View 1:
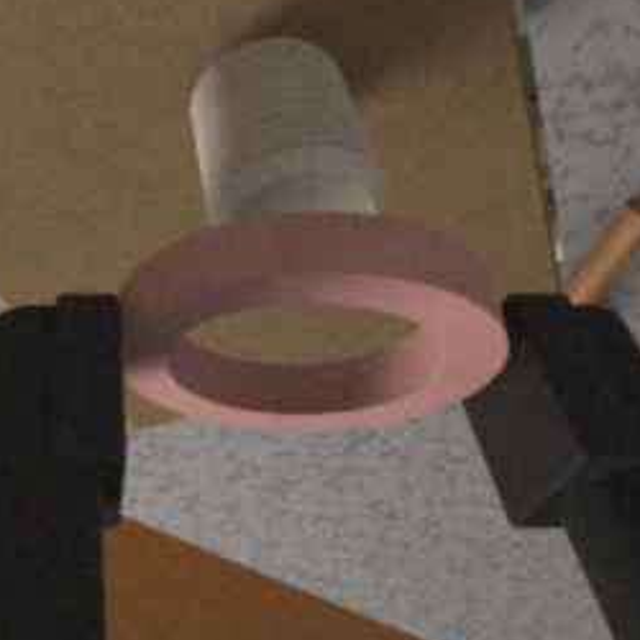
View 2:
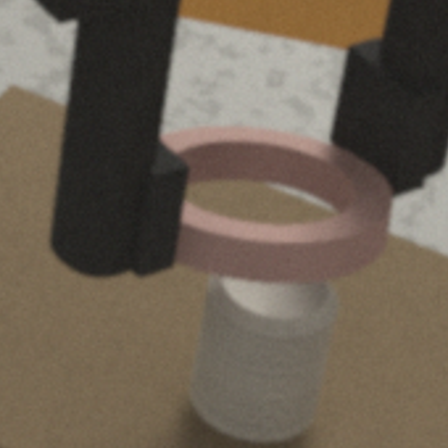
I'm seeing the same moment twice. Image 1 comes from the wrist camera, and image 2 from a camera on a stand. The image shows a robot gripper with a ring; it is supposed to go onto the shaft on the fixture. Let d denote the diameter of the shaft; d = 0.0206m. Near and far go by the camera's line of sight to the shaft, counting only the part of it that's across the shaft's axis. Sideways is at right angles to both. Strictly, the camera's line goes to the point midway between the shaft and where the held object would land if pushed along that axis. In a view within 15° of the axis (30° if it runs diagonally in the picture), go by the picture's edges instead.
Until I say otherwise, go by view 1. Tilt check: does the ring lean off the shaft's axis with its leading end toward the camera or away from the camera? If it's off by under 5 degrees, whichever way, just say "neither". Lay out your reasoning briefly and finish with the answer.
Leading end at [295, 311]
10 mm back along its center line: [302, 392]
If it were straight, that would be at [313, 385]
The difference has a component of 6.4 px away from the camera
At about 4.79 px/mm, that's 6.4 / 4.79 = 1.3 mm
Its back end leans asin(1.3 / 10) = 7° that way, so its leading end points toward the camera
So: toward
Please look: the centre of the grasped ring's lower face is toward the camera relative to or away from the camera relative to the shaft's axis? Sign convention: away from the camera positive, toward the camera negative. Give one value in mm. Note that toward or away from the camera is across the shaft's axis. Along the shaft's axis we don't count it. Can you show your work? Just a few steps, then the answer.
View 1: leading end at [295, 311], shaft at [300, 225]
View 2: leading end at [253, 221], shaft at [275, 284]
Let g be the gap along the axis, d the offset away from view 1's camera, and s the offset to the right in view 1
s ≈ -3.1 mm
In view 1 it looks 9.7 mm out along the axis: 0.75 g + 0.67 d + 0.02 s = 9.7
In view 2 it looks -5.1 mm across the axis (right is positive): -0.9 d - 0.43 s = -5.1
Solving: g = 6.6 mm, d = 7.1 mm
So: 7.1
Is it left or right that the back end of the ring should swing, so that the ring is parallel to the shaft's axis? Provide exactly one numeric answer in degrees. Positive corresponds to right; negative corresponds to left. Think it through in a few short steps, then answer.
Leading end at [295, 311]
10 mm back along its center line: [302, 392]
If it were straight, that would be at [313, 385]
The difference has a component of 13.5 px left
At about 9.38 px/mm, that's 13.5 / 9.38 = 1.4 mm
Its back end leans asin(1.4 / 10) = 8° that way, so its leading end points right
So: 8
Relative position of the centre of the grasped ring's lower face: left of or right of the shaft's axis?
left
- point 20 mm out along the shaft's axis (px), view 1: [342, 371]
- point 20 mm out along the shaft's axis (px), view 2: [295, 181]
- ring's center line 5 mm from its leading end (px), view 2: [257, 193]
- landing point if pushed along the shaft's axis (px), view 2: [247, 254]
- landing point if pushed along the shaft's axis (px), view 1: [284, 269]
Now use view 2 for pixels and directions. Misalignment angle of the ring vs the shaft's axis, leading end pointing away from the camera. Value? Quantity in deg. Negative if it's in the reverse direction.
-11
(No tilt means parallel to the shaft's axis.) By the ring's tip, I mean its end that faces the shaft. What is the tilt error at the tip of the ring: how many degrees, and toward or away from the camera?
11° toward the camera
